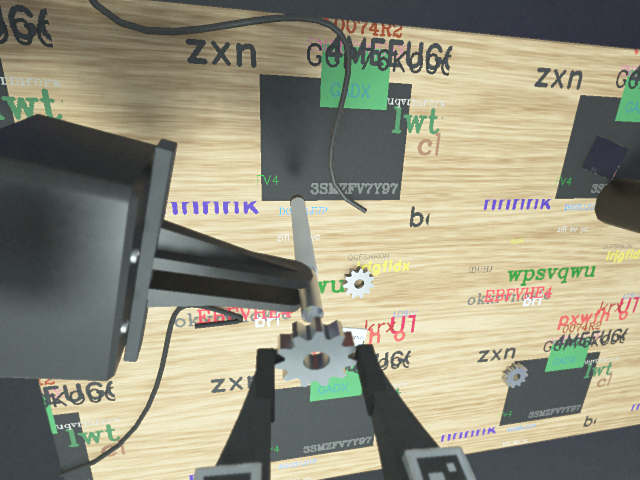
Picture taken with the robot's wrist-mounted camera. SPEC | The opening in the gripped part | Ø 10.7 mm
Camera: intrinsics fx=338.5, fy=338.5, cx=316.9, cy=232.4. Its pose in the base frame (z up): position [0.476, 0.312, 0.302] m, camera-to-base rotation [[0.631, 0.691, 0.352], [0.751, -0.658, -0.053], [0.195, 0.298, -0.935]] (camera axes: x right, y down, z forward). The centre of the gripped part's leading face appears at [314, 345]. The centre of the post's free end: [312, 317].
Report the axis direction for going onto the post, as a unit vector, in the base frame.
[-0.08, 0.18, -0.98]

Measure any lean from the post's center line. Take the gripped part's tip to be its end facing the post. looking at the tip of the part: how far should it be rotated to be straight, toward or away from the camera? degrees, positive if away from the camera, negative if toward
+3.4°

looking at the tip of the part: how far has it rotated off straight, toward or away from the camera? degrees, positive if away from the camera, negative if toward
-3.4°

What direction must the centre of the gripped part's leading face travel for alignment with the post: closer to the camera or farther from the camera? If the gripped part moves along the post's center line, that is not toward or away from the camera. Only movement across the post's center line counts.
closer

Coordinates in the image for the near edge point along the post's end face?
[312, 311]

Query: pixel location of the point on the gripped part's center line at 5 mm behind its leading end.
[315, 355]

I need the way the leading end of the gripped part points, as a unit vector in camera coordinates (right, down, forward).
[-0.11, -0.52, 0.85]

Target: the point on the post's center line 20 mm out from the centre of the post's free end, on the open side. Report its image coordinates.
[317, 352]

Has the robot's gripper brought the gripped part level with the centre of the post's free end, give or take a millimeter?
no

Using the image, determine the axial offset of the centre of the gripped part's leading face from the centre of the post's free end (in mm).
15 mm

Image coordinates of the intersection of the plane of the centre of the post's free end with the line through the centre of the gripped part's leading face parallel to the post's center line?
[311, 320]

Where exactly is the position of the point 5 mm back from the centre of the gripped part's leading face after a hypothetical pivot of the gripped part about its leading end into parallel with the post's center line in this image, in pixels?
[315, 355]
